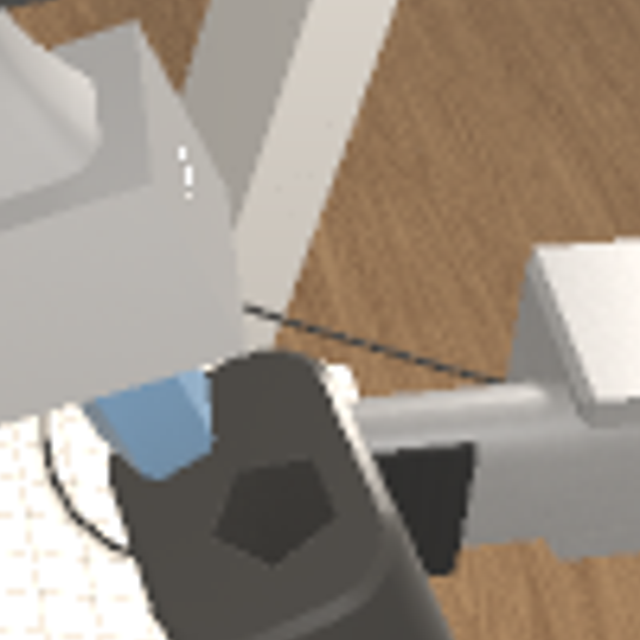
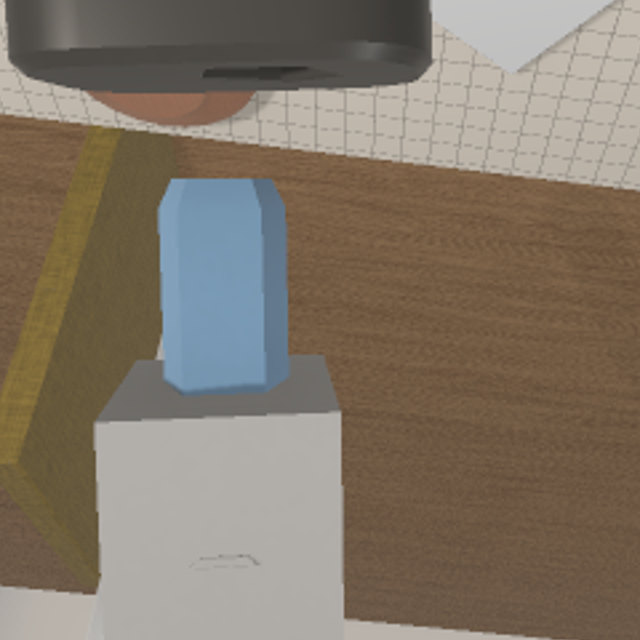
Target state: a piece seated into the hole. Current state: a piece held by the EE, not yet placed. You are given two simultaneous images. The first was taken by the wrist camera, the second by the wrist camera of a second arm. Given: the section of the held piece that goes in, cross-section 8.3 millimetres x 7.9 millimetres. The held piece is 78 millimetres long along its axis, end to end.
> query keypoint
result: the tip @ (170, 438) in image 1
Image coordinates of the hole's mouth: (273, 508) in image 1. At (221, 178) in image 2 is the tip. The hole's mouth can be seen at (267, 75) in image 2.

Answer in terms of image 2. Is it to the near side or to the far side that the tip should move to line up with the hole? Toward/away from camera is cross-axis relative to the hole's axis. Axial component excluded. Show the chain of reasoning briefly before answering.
Image 2: tip at (221, 178), hole at (267, 75)
Image 1: tip at (170, 438), hole at (273, 508)
Let g be the gap along the axis, d the offset away from image 2's camera, and s the offset to the right in image 2
s ≈ -3.1 mm
In image 2 it looks 6.6 mm out along the axis: 0.99 g + 0.11 d = 6.6
In image 1 it looks -3.8 mm across the axis (right is positive): -0.95 d - 0.32 s = -3.8
Solving: g = 6.1 mm, d = 5.0 mm
So: near side
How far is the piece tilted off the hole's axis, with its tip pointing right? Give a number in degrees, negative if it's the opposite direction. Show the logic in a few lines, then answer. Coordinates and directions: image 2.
Tip at (221, 178)
20 mm back along its center line: (229, 475)
If it were straight, that would be at (235, 476)
The difference has a component of 6.7 px left
At about 15.14 px/mm, that's 6.7 / 15.14 = 0.4 mm
Its tail end leans asin(0.4 / 20) = 1° that way, so its tip points right
So: 1
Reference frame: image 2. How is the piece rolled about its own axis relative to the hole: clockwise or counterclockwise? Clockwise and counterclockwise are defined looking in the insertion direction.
clockwise
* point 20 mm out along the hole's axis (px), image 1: (175, 330)
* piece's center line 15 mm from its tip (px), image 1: (84, 299)
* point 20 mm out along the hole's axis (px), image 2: (281, 399)
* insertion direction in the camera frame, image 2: [-0.03, -0.99, -0.10]
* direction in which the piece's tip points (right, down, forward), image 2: [0.00, -0.99, -0.12]
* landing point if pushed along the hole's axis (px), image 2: (216, 84)
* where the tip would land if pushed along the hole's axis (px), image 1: (199, 488)
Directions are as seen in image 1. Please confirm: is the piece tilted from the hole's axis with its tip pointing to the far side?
no
